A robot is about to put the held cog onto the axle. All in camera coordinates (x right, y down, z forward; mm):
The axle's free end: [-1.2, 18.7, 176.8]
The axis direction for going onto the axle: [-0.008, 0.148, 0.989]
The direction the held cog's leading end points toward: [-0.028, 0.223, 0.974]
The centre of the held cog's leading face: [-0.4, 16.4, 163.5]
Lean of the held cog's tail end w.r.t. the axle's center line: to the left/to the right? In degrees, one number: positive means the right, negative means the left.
1
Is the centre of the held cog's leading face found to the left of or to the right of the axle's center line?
Right
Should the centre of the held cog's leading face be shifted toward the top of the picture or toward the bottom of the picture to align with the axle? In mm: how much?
Down, 0.3 mm
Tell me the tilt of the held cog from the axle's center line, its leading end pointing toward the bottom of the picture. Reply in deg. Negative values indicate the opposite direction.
4
